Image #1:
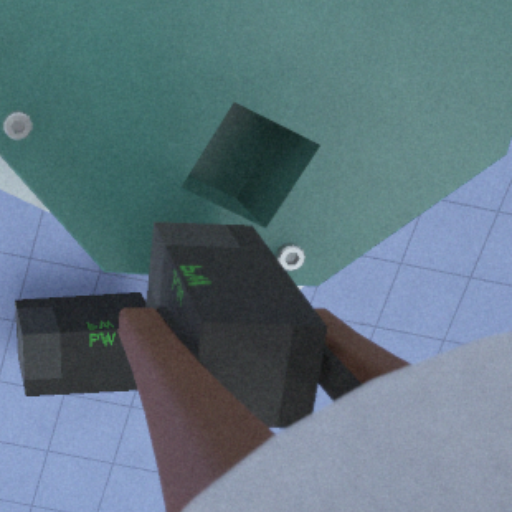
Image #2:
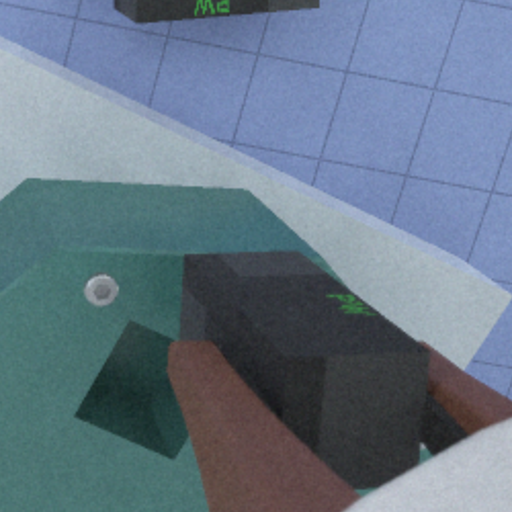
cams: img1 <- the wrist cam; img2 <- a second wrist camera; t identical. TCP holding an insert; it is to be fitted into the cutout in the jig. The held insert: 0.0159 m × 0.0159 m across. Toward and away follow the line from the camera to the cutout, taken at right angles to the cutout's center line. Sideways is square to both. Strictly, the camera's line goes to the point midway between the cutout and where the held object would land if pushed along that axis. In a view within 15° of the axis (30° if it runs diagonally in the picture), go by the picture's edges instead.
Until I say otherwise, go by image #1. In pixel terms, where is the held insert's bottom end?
(197, 266)
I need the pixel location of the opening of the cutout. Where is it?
(250, 166)
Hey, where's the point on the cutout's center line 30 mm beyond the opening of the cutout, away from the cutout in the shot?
(335, 241)
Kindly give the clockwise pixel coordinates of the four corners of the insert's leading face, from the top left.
(153, 221), (252, 225), (240, 310), (145, 306)
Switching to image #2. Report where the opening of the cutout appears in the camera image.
(152, 391)
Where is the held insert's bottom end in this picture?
(237, 307)
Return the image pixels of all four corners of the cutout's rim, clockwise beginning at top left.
(129, 319), (231, 365), (174, 460), (73, 416)
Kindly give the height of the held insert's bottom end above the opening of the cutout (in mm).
6 mm
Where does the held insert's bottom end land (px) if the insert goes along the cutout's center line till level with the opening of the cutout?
(223, 289)
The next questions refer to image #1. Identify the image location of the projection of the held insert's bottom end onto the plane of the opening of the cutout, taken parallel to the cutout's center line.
(187, 251)
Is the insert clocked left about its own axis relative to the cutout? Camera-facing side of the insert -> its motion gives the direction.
yes
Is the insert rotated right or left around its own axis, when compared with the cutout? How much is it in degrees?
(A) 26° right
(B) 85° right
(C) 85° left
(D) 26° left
D
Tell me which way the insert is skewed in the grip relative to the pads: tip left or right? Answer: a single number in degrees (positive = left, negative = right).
-5
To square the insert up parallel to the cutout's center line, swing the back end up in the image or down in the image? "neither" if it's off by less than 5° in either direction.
neither
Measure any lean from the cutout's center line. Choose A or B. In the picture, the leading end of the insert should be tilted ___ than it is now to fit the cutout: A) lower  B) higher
A
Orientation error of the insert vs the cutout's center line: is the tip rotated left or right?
right
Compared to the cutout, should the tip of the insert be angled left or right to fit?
Left.
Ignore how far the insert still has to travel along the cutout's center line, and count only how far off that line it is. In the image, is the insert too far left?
Yes
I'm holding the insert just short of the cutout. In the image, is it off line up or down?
down
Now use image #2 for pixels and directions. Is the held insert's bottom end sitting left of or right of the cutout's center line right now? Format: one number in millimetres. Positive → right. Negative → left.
16
